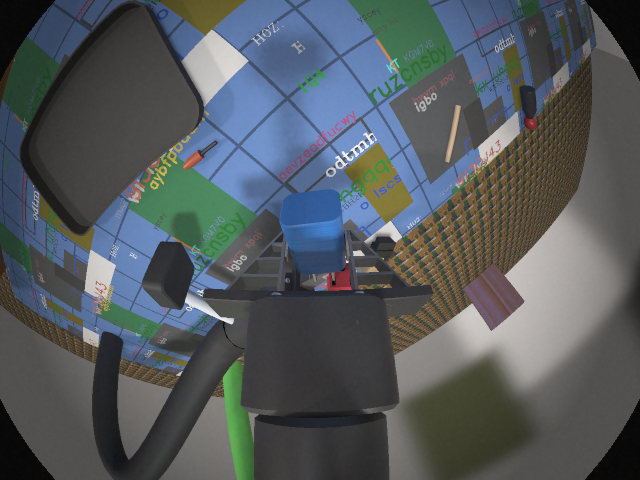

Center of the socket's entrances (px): x=342, y=274
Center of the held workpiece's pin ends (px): x=324, y=271
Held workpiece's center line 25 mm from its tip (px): x=319, y=250
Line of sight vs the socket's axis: 32.9°
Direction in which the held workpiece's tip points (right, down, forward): [0.13, 0.65, 0.75]
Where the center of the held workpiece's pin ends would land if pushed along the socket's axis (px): x=324, y=272
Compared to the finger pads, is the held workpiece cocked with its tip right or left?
Right
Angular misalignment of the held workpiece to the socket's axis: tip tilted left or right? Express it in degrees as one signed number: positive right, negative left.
7.6
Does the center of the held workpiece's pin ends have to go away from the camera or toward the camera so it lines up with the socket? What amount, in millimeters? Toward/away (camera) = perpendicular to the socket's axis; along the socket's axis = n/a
Toward, 0.3 mm
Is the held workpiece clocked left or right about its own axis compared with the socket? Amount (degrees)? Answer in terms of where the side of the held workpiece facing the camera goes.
0.0°
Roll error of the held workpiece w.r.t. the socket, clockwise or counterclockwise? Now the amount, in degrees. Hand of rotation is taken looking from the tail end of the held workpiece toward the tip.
0.0°
